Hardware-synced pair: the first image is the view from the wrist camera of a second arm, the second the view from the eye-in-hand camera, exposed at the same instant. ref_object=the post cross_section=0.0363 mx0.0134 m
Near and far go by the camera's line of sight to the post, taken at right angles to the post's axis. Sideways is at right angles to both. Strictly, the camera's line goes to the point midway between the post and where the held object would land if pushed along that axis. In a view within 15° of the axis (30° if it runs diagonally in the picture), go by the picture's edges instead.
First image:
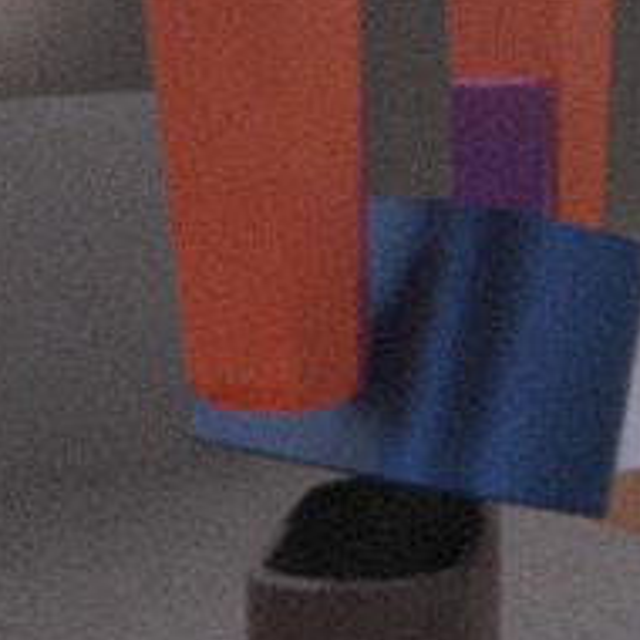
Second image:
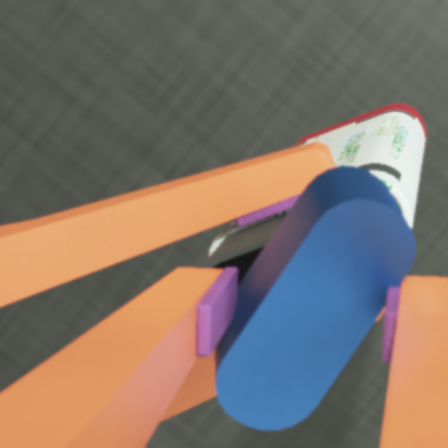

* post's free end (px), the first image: (383, 524)
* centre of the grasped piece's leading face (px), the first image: (384, 477)
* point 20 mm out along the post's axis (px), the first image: (379, 216)
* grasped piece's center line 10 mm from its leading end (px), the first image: (412, 327)
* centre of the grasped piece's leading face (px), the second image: (305, 271)
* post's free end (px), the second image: (294, 272)
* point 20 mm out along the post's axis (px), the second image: (273, 314)
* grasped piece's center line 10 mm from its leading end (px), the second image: (311, 296)
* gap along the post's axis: 2.7 mm
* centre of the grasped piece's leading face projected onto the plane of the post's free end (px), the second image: (307, 266)
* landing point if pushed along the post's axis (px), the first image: (385, 517)

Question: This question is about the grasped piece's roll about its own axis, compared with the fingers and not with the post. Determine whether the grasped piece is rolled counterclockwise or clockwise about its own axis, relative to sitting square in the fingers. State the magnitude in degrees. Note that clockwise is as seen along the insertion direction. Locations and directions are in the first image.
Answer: 32.9° clockwise

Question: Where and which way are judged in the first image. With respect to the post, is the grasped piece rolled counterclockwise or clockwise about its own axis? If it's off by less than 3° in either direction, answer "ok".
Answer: counterclockwise

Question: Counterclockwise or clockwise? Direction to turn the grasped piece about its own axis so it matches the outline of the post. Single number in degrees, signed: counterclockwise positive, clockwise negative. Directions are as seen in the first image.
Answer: -34.6

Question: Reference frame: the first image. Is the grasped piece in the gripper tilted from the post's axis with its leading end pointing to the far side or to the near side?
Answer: near side

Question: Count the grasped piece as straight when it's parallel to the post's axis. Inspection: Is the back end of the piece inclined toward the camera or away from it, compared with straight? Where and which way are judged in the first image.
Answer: The back end is inclined 9.4° away from the camera.

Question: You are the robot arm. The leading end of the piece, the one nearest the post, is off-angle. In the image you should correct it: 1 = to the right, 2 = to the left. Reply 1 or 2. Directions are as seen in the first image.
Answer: 1

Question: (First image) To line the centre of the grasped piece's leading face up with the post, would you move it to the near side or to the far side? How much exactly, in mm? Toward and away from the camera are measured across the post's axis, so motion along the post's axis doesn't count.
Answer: 2.4 mm to the near side

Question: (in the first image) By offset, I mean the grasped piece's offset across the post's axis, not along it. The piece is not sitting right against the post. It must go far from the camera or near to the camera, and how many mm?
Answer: Near to the camera, by 2.4 mm.

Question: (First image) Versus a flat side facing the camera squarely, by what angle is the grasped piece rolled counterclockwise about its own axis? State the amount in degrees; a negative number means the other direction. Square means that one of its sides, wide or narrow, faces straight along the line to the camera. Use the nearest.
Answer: 29.0

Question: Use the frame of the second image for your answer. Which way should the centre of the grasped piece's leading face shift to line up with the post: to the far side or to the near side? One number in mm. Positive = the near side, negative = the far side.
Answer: -1.9

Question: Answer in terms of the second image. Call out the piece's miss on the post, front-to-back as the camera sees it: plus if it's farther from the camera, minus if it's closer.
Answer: -1.9 mm

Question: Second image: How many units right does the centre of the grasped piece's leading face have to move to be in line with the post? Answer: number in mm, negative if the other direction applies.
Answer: -1.5
